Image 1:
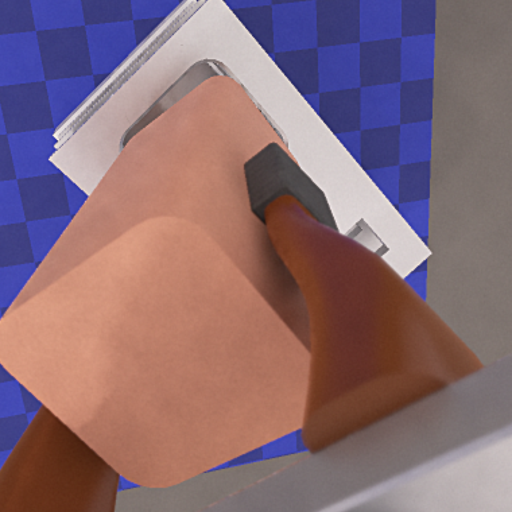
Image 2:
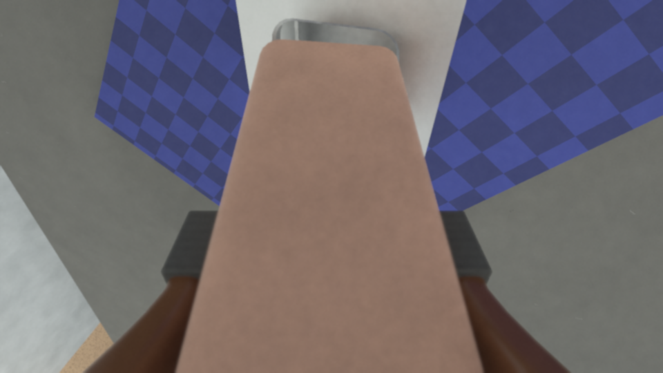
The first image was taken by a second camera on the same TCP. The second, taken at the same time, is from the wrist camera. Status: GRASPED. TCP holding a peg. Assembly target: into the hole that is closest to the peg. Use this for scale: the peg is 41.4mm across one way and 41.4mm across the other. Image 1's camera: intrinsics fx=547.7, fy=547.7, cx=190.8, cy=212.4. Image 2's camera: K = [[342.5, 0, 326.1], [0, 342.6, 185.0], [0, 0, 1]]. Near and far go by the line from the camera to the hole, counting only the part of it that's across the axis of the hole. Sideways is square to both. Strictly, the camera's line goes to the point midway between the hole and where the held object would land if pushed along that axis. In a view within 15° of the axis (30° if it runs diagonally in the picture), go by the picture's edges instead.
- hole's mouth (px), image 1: (206, 148)
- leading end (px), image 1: (211, 164)
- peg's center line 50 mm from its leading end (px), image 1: (191, 245)
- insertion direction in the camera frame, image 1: [-0.16, -0.30, 0.94]
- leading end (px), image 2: (326, 104)
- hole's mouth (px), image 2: (331, 87)
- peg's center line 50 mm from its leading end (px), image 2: (326, 233)
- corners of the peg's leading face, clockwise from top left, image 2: (256, 37), (403, 47), (377, 154), (266, 148)
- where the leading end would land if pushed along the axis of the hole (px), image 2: (337, 85)
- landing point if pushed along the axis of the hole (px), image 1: (203, 155)
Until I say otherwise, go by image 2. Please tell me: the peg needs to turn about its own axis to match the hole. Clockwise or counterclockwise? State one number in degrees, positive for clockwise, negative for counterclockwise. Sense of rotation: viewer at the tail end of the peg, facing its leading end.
-4.0
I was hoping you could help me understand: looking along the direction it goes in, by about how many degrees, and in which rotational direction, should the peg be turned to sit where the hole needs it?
4.0° counterclockwise
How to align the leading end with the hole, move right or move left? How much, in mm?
left, 1 mm
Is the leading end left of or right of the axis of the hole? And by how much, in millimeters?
right, 1 mm
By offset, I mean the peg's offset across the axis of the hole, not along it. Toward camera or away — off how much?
2 mm toward the camera.
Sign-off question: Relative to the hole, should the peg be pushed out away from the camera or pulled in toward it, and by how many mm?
Out away from the camera, 2 mm
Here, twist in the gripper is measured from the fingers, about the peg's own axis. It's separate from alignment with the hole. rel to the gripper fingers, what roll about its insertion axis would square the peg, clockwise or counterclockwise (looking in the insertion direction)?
counterclockwise
